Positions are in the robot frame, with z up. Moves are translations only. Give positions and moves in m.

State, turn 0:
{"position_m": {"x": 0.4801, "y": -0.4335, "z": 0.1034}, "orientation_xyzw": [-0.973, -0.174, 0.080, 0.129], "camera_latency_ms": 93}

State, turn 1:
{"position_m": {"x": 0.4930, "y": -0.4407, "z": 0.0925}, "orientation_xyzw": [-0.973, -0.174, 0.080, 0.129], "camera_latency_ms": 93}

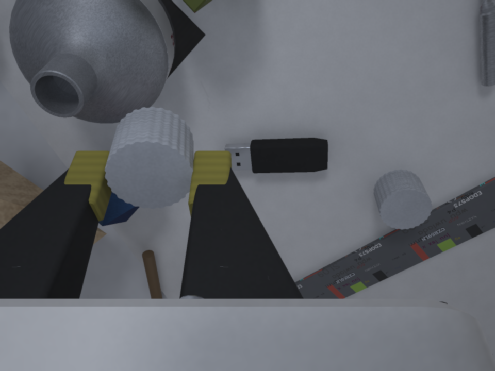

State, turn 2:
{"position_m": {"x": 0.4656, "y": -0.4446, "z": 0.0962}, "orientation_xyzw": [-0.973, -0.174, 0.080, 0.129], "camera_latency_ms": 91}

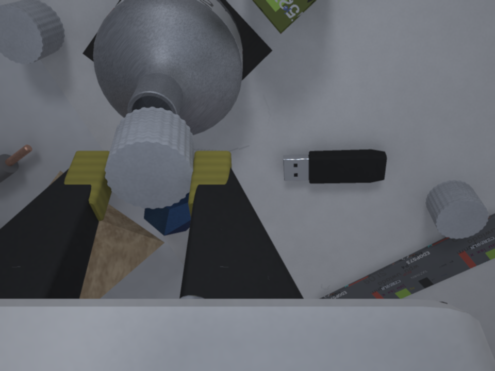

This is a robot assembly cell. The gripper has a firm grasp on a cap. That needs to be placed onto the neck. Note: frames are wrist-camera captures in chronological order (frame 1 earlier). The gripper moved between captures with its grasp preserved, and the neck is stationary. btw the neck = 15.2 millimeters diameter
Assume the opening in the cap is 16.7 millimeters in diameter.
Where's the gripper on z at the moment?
0.0962
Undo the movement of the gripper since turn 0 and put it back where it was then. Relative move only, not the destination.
{"x": 0.0145, "y": 0.0111, "z": 0.0072}
